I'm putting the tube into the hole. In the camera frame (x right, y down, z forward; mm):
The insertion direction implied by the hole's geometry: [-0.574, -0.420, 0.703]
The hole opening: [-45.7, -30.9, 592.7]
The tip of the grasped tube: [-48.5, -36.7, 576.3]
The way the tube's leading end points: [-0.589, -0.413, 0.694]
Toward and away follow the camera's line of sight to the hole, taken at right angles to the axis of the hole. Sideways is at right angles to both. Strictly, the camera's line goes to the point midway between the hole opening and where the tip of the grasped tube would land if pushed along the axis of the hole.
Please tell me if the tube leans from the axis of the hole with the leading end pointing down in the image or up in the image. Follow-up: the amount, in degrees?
1 degree down
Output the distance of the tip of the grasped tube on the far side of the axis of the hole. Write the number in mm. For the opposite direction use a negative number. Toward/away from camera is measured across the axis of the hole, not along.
-15.6
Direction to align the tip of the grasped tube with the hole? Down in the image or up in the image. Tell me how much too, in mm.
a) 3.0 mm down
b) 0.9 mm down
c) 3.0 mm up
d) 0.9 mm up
a
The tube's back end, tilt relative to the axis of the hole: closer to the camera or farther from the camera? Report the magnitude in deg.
1 degree farther
